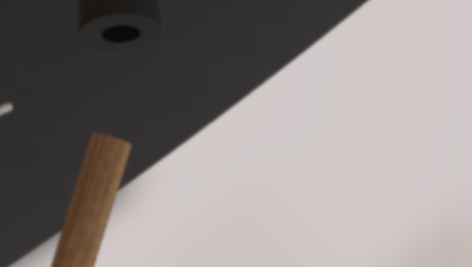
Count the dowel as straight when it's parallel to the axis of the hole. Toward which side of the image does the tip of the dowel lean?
Right
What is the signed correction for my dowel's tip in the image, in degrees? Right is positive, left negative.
-20°
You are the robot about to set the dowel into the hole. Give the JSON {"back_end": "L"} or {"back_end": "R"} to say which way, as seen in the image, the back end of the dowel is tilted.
{"back_end": "L"}
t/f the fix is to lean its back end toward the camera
true
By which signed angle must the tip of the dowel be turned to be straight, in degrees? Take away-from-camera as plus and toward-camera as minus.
+10°
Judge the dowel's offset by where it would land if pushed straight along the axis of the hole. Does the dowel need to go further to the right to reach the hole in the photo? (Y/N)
Y
